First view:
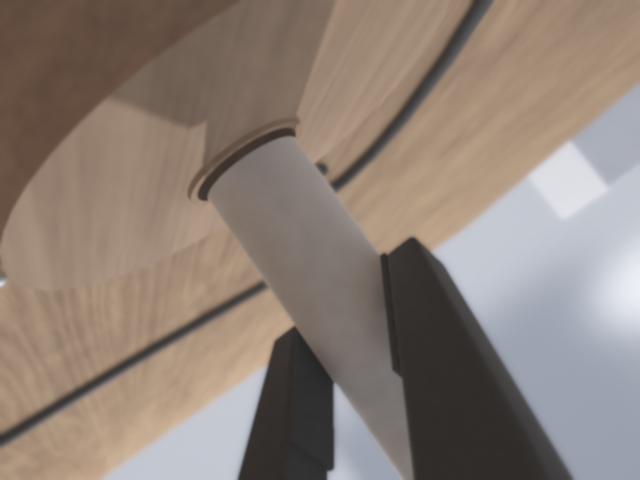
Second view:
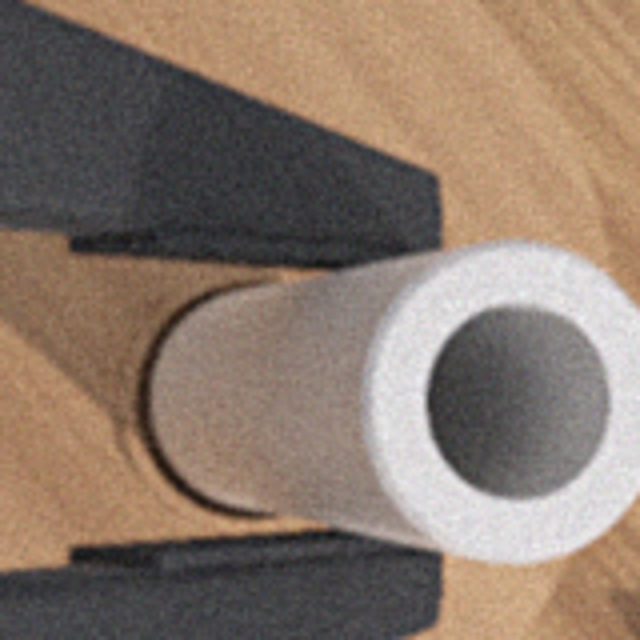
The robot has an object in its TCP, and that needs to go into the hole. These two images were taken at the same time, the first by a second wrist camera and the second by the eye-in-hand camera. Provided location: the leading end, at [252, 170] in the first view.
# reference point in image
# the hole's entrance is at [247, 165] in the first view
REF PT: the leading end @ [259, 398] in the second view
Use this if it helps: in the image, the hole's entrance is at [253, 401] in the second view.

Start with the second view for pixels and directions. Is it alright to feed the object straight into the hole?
Yes. It's lined up and straight, so guide it straight in.
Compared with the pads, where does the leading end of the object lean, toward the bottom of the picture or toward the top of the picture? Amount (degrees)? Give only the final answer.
Up, 0.2 degrees
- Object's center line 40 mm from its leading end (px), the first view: [386, 358]
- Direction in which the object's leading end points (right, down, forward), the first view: [-0.57, -0.80, 0.15]
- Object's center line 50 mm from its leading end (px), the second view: [449, 400]
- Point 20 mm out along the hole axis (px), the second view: [315, 401]
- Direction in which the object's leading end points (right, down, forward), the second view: [-0.31, 0.00, 0.95]
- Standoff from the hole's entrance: 1.2 mm
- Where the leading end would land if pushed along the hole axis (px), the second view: [255, 398]
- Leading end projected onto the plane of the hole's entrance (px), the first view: [248, 164]
